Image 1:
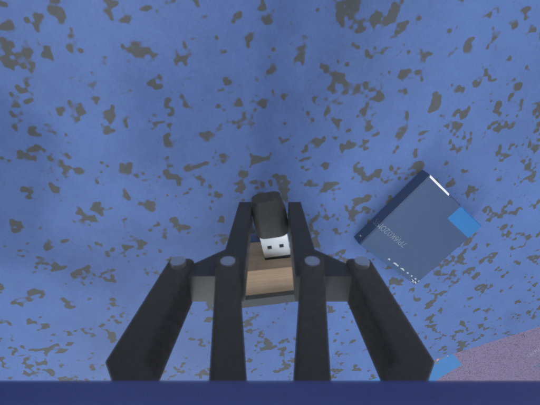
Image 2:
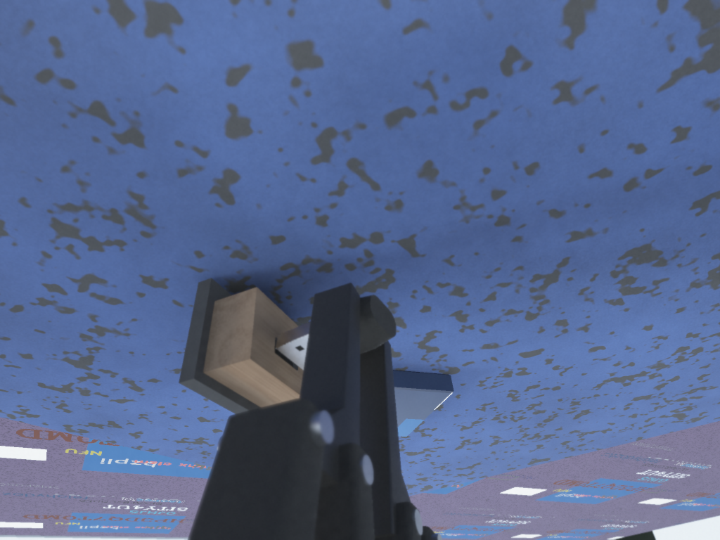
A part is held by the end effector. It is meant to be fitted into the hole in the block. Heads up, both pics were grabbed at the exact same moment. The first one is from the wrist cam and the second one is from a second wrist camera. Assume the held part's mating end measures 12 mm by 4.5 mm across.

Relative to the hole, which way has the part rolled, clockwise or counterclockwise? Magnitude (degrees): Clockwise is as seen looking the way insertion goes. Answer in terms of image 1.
9 degrees clockwise

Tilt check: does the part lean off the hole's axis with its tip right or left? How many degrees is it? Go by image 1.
10 degrees right

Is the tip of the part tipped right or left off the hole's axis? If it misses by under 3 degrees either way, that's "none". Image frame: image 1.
Right

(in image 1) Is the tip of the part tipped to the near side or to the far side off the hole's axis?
Far side

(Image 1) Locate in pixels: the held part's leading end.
(277, 253)

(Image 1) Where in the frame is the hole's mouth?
(277, 255)

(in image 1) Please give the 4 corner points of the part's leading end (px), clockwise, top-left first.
(264, 252), (290, 248), (290, 254), (264, 258)

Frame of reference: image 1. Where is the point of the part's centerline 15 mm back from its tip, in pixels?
(271, 226)

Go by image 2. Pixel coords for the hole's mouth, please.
(286, 354)

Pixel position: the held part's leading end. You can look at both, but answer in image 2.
(290, 353)

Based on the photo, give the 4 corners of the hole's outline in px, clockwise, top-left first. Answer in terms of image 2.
(275, 336), (298, 355), (297, 371), (274, 352)

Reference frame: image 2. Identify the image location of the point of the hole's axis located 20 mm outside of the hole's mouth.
(353, 335)

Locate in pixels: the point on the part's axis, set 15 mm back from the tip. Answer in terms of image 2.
(335, 335)

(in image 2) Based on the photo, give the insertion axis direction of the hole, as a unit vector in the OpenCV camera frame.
[-0.92, 0.30, 0.27]

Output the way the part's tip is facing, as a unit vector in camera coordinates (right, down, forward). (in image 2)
[-0.83, 0.38, 0.40]

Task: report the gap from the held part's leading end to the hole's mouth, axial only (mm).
1.2

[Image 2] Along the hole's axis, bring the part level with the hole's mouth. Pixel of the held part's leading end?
(286, 354)

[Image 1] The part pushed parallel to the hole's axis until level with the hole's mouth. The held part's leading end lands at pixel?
(277, 255)

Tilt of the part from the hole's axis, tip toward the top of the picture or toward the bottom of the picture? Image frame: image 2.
Down

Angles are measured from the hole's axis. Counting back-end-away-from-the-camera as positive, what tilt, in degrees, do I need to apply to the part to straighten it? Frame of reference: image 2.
9 degrees

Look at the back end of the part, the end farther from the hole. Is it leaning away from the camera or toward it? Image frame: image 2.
Toward it
